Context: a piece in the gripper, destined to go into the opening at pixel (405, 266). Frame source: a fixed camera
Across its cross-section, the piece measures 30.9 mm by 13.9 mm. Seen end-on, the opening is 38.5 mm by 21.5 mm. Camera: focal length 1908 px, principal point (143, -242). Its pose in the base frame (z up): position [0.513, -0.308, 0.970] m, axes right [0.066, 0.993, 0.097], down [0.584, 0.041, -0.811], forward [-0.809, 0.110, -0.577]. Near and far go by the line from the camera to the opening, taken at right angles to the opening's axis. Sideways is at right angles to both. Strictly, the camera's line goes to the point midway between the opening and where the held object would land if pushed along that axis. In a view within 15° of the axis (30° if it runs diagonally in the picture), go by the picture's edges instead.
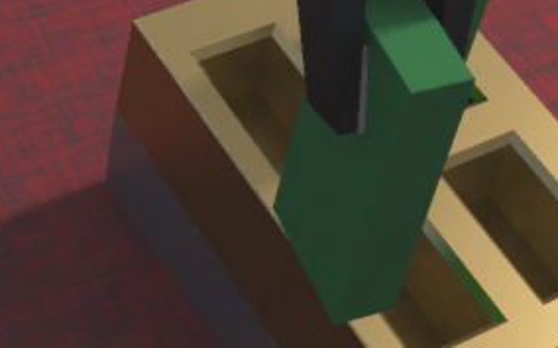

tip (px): (331, 258)
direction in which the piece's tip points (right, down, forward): [-0.13, 0.77, 0.62]
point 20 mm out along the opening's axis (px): (425, 210)
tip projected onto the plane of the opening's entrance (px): (318, 299)
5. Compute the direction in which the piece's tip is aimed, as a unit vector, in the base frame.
[-0.06, -0.03, -1.00]
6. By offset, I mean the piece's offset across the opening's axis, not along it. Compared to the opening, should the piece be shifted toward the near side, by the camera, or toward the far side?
Toward the far side, 17 mm.
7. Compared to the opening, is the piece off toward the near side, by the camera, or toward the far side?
Toward the near side, 17 mm.
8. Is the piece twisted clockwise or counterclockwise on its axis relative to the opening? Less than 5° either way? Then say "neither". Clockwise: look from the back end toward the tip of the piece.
clockwise
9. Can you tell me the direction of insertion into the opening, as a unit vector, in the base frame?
[-0.07, -0.03, -1.00]
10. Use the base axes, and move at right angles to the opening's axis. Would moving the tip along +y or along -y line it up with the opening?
+y
